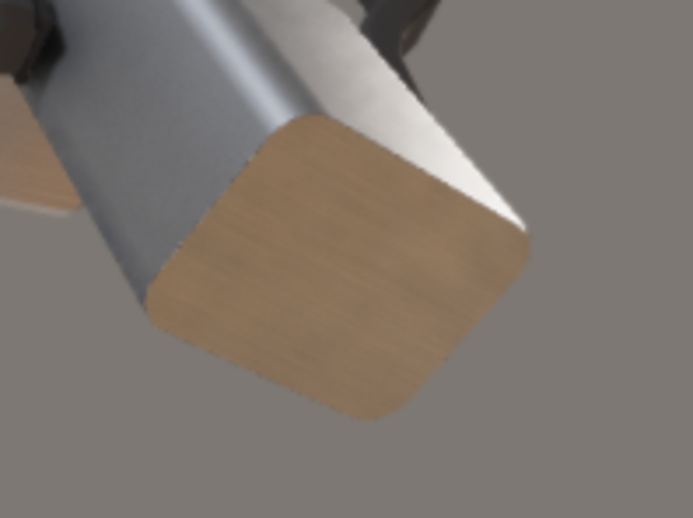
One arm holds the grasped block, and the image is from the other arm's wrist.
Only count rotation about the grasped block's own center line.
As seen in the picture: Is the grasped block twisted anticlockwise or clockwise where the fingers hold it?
clockwise

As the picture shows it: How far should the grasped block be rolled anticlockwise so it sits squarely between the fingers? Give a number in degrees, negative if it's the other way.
17

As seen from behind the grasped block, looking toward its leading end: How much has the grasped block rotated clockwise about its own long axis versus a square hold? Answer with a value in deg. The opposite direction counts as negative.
-17
